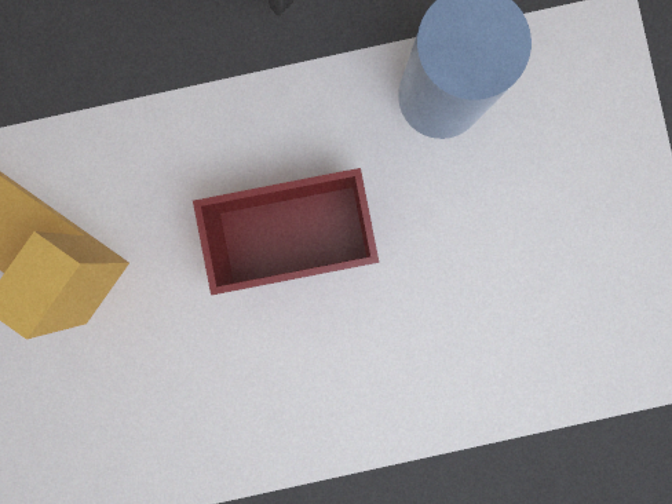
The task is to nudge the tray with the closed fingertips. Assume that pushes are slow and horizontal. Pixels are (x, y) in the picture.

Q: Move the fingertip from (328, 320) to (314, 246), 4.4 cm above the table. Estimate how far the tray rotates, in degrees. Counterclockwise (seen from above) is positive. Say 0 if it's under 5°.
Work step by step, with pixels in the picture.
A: In the picture, it goes mostly up.
The center of mass is at (290, 234).
The push's line passes right of the center of mass.
Pushing up, right of the center of mass, turns it counterclockwise.
Answer: 17
